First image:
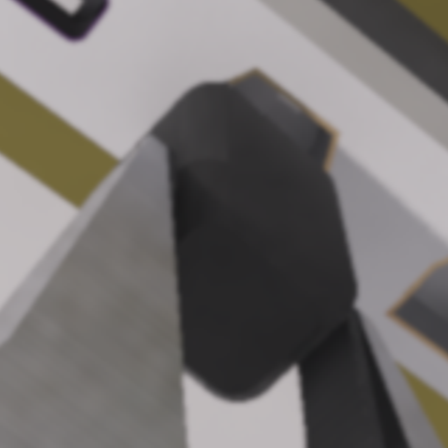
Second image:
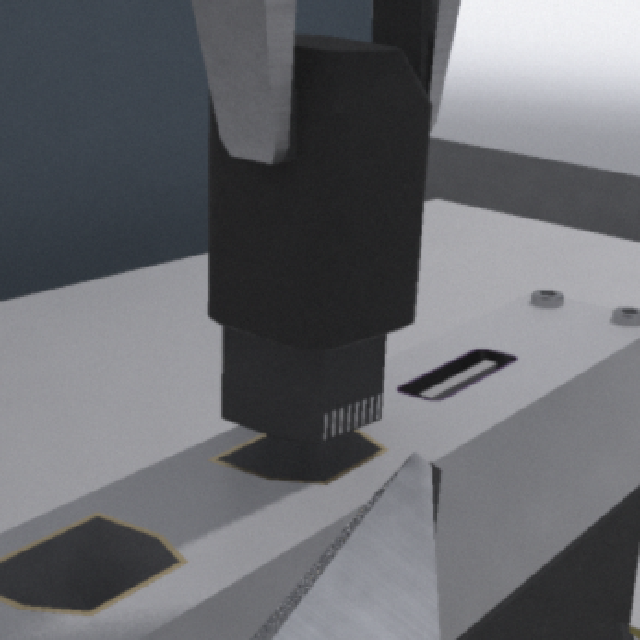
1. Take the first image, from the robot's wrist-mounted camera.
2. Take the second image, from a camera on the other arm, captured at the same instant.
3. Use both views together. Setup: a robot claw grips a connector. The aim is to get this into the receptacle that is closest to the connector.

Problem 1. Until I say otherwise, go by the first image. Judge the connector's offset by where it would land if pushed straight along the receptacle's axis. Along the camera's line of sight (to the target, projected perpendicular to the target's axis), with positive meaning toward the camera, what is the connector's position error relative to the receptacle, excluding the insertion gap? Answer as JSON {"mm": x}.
{"mm": 1}
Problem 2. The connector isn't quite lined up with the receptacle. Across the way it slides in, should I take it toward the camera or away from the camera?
away
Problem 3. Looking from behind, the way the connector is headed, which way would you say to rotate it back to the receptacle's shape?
Counterclockwise.
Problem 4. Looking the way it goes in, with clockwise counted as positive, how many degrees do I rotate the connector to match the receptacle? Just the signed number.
-4
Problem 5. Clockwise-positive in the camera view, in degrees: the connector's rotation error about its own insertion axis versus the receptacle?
4°
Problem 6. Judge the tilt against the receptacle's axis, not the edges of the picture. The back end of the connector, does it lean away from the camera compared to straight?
No
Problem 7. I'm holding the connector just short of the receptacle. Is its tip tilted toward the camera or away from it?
Away from the camera.
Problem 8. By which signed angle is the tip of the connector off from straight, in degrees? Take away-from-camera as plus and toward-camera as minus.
+2°
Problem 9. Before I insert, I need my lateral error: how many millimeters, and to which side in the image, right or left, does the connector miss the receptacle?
4 mm, left
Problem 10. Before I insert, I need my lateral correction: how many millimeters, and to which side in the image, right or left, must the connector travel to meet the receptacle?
4 mm, right
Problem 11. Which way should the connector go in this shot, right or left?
It should go right.
